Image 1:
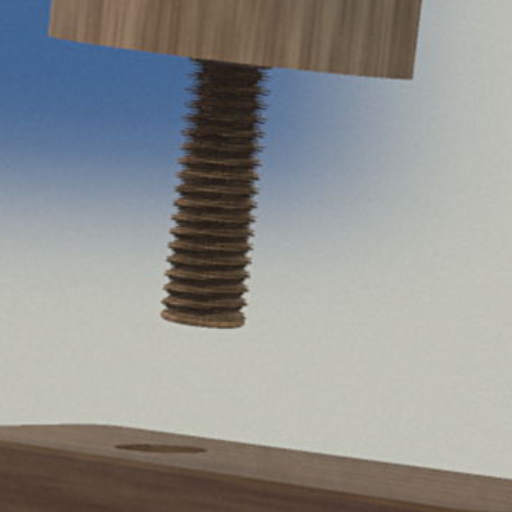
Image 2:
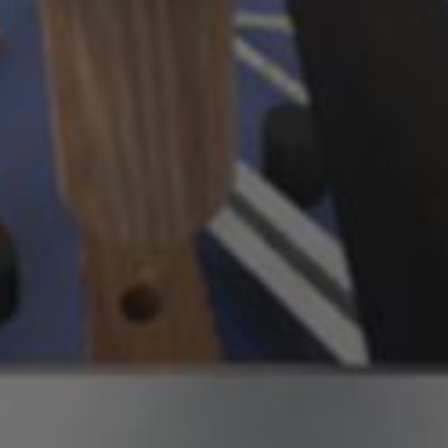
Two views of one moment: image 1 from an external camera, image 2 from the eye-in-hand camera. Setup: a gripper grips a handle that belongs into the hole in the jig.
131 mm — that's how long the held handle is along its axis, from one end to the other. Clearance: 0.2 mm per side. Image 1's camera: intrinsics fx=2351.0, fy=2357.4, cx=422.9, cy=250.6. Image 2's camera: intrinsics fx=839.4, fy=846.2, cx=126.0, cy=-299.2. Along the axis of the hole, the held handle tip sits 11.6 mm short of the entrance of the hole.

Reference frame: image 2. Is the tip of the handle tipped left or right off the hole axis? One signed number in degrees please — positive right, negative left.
0
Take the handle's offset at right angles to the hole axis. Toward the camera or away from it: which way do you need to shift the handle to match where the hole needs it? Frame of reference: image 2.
Away
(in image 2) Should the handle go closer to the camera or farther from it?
Farther
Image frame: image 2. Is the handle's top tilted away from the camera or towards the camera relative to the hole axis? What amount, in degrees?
towards, 7°
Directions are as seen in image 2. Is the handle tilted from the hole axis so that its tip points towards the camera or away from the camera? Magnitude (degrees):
away, 7°
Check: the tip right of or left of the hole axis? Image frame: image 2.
right
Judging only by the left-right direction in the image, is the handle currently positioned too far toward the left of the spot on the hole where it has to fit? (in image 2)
No
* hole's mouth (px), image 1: (161, 448)
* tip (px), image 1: (202, 321)
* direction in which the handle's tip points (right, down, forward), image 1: [-0.12, 0.99, 0.10]
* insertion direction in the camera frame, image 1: [-0.05, 1.00, 0.00]
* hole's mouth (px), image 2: (140, 303)
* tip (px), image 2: (153, 258)
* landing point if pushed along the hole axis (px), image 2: (155, 308)
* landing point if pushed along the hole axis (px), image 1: (195, 449)
